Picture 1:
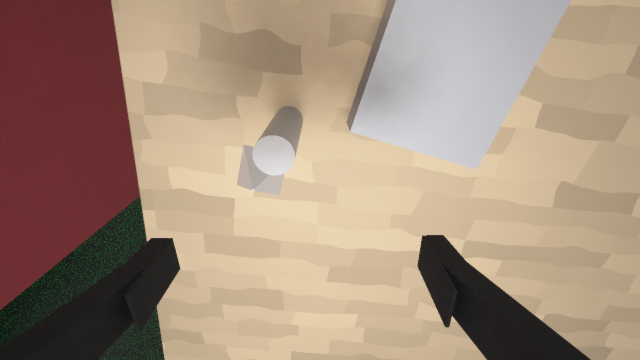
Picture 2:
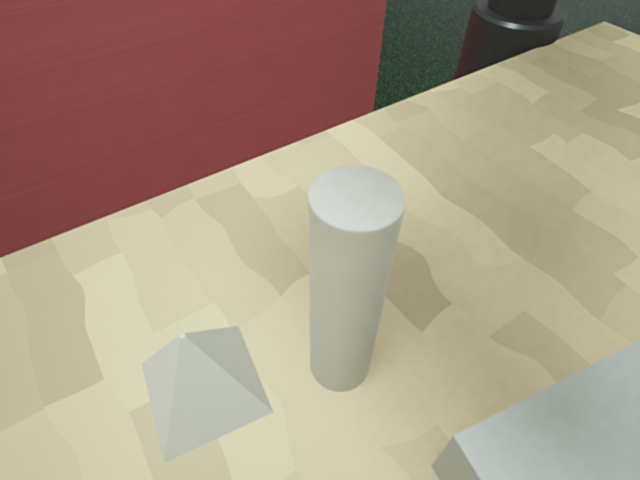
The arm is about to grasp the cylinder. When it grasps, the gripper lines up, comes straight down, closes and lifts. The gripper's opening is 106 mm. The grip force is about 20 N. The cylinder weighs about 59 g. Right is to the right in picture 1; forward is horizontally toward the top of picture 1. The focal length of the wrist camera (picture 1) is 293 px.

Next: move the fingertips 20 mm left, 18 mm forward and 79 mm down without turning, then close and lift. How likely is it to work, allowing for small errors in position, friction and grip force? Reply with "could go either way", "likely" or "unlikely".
could go either way
